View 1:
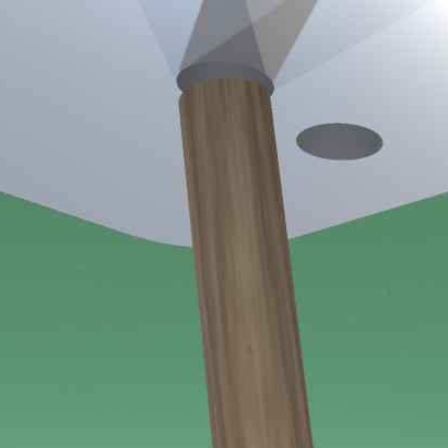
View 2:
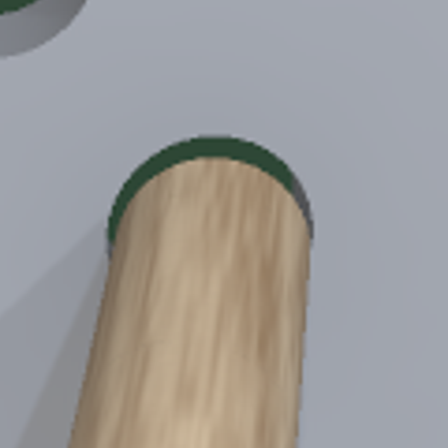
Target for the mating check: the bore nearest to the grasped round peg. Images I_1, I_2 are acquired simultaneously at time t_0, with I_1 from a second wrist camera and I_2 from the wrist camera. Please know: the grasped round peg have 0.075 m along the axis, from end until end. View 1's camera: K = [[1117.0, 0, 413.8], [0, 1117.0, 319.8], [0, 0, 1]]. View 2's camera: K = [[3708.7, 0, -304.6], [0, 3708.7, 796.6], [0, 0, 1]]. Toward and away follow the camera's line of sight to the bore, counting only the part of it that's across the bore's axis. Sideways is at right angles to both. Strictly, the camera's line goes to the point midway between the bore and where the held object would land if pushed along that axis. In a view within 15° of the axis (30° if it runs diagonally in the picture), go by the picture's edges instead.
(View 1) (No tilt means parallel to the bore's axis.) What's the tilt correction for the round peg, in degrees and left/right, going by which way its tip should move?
8° right
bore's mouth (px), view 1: [225, 85]
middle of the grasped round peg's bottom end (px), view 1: [224, 100]
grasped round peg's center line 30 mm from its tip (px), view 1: [257, 395]
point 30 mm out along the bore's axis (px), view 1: [209, 379]
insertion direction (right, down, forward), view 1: [0.00, -0.96, 0.28]
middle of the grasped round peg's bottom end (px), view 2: [212, 252]
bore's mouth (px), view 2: [209, 236]
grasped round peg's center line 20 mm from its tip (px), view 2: [190, 398]
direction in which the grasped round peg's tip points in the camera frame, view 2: [0.17, -0.43, 0.89]
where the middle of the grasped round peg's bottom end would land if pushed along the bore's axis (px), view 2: [208, 240]
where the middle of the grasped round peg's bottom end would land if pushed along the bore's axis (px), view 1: [225, 84]
